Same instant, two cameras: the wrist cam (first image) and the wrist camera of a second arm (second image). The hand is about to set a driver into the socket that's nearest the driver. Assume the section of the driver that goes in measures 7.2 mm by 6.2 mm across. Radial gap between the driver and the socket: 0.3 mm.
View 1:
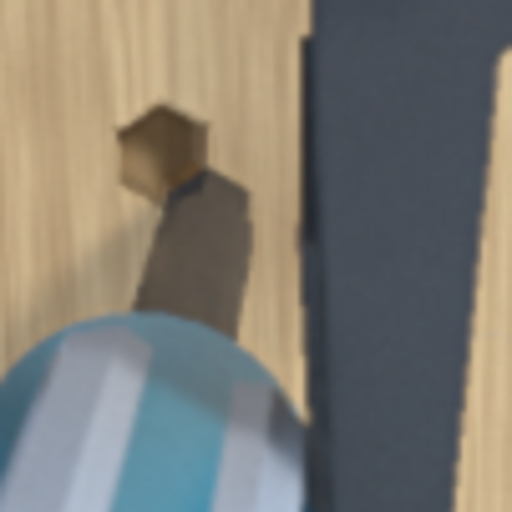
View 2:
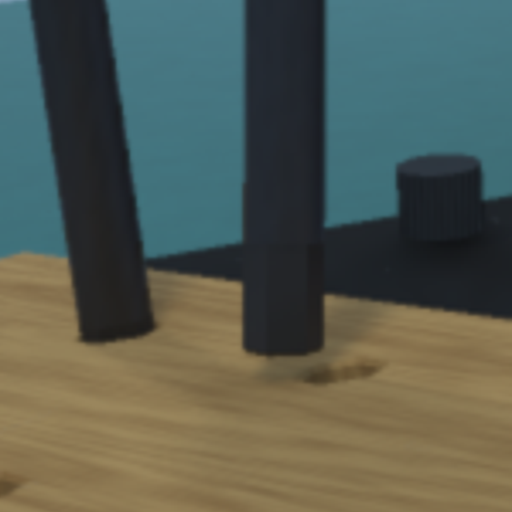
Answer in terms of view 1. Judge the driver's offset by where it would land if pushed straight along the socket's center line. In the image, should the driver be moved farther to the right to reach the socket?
No
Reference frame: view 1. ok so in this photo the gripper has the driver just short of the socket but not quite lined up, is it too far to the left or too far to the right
too far to the right
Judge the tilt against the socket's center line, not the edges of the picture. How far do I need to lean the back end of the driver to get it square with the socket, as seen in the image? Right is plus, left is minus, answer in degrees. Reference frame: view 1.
10°
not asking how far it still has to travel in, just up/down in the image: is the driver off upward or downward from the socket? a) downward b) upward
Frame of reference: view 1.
a
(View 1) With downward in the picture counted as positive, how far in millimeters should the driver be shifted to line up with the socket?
-4 mm
